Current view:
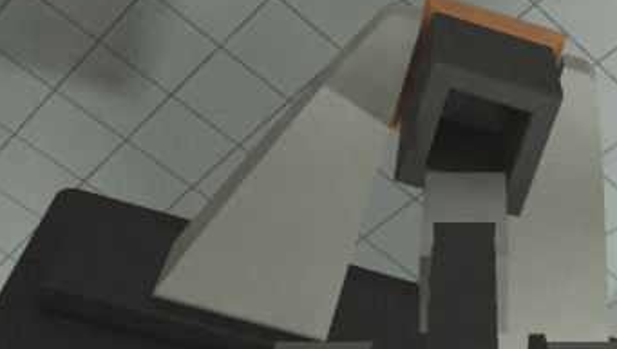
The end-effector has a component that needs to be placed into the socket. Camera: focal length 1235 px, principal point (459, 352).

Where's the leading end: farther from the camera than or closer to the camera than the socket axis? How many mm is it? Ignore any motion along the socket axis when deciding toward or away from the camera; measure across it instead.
Farther, 4.2 mm
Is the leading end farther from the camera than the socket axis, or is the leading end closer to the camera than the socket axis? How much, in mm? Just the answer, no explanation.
Farther, 4.2 mm
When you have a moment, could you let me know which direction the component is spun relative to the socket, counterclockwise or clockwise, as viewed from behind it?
Counterclockwise
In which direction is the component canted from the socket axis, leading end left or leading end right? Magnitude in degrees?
Right, 1°
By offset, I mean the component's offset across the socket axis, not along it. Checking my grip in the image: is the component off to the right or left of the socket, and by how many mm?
Left, 1.5 mm
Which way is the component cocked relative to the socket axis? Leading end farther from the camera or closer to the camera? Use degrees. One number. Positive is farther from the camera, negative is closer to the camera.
-2
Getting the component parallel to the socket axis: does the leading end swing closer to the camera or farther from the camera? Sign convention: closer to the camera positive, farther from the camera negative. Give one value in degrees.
-2
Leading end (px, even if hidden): (465, 201)
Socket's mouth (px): (477, 140)
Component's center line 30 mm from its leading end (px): (463, 332)
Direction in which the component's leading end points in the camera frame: [0.01, -0.53, 0.85]
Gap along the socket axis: 8.6 mm
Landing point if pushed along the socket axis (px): (465, 173)
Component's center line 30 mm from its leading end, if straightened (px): (465, 324)
